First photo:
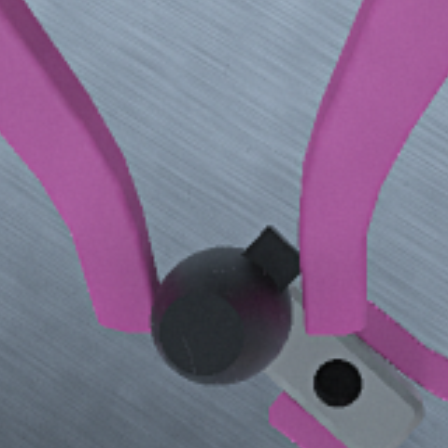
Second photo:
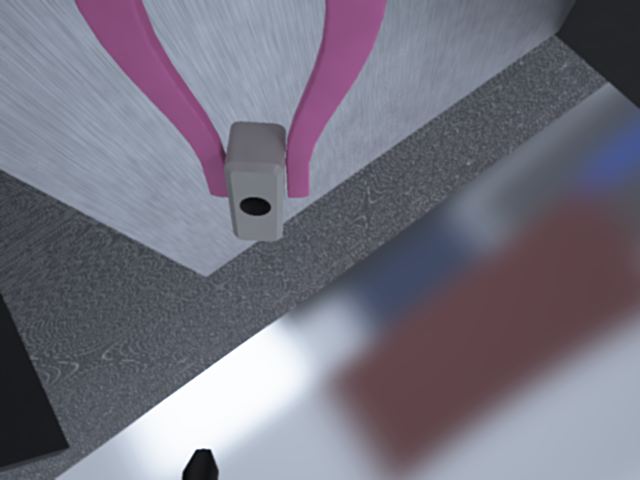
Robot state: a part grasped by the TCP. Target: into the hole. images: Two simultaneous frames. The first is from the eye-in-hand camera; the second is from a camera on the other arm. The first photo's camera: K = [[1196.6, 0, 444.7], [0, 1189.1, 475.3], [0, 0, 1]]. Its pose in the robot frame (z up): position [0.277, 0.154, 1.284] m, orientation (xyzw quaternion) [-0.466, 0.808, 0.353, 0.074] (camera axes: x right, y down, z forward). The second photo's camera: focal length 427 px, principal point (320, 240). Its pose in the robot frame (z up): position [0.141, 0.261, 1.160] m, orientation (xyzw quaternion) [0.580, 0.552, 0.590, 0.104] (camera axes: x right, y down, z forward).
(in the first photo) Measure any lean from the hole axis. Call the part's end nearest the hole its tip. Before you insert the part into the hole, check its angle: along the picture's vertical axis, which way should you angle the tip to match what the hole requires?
Down
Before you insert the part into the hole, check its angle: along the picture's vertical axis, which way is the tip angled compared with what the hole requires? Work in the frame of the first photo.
Up
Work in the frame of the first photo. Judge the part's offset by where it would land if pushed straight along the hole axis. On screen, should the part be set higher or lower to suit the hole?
lower
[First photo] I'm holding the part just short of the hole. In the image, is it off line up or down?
up
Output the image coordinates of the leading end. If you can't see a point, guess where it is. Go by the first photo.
(252, 290)
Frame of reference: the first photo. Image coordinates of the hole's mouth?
(337, 383)
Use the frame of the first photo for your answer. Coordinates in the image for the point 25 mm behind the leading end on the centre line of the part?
(231, 308)
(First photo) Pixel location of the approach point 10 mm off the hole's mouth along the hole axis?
(336, 390)
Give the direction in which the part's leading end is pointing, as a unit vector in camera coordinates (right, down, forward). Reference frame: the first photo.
[-0.05, -0.24, 0.97]
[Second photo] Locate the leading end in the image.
(203, 449)
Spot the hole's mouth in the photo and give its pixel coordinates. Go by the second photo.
(255, 206)
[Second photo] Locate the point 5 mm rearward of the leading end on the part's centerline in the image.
(201, 469)
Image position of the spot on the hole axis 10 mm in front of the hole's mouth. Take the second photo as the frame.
(253, 232)
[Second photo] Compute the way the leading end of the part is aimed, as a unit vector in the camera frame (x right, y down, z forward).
[-0.03, -0.83, 0.56]
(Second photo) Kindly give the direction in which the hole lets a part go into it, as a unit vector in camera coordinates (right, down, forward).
[-0.01, -0.84, 0.54]
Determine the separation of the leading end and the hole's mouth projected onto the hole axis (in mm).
68.5 mm
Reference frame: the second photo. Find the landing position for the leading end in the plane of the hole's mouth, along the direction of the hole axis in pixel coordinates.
(229, 243)
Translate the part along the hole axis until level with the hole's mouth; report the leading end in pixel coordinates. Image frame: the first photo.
(287, 269)
